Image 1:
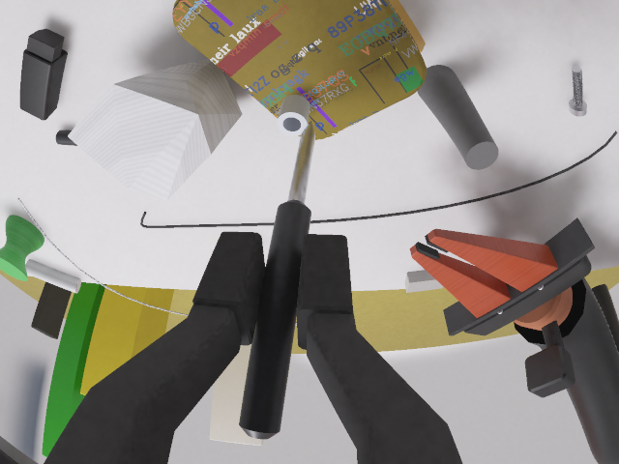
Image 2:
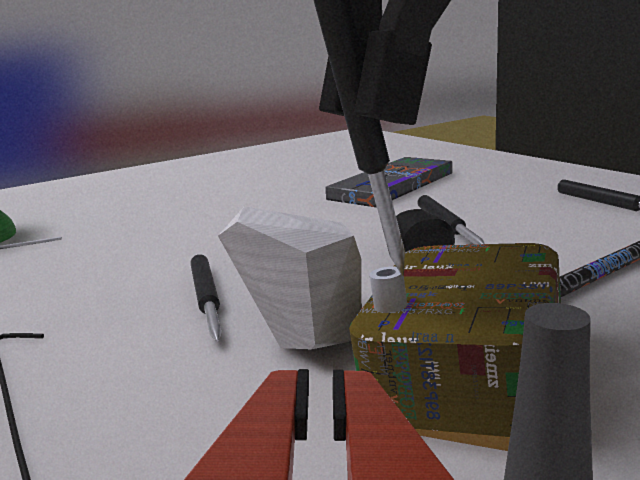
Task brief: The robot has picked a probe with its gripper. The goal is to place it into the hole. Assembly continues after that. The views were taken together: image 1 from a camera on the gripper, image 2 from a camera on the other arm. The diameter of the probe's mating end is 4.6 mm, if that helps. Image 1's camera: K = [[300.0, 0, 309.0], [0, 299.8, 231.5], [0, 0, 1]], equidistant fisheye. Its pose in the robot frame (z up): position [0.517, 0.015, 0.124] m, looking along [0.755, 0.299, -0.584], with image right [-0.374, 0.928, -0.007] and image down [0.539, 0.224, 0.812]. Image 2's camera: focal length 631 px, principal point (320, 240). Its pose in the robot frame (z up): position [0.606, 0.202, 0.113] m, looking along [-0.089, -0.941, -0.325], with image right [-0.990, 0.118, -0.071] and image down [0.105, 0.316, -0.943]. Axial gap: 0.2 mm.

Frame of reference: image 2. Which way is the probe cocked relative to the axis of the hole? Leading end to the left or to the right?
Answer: right

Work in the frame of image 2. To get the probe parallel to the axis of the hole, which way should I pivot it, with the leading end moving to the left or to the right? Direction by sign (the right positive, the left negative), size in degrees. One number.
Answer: -6

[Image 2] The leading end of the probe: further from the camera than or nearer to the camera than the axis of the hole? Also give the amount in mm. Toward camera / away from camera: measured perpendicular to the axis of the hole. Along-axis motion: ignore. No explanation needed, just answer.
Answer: 4.4 mm nearer

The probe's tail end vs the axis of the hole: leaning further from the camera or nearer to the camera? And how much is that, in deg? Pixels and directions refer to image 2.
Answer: 1° nearer
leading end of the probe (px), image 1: (310, 121)
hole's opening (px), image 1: (291, 124)
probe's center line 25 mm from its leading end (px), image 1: (299, 183)
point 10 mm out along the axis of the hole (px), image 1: (287, 144)
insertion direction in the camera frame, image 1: [0.08, -0.84, 0.53]
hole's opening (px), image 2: (386, 272)
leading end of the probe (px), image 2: (402, 275)
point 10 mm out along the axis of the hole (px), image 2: (381, 241)
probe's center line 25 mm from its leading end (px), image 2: (382, 195)
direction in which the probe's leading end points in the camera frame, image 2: [0.27, 0.92, 0.29]
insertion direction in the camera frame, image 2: [0.16, 0.94, 0.29]
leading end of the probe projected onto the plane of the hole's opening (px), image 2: (402, 275)
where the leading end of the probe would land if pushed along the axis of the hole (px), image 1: (311, 121)
